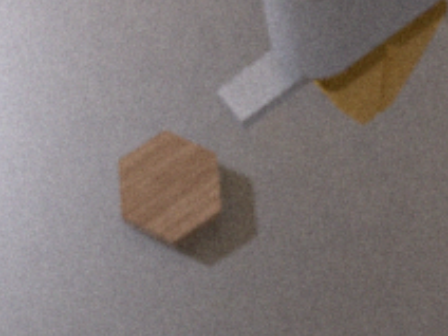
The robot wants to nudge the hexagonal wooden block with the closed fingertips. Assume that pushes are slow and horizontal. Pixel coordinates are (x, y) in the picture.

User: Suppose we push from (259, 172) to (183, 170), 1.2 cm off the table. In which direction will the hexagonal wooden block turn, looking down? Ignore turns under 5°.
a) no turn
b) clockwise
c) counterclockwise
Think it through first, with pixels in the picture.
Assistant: In the picture, it goes mostly left.
The center of mass is at (170, 189).
The push's line passes above the center of mass.
Pushing left, above the center of mass, turns it counterclockwise.
Answer: c
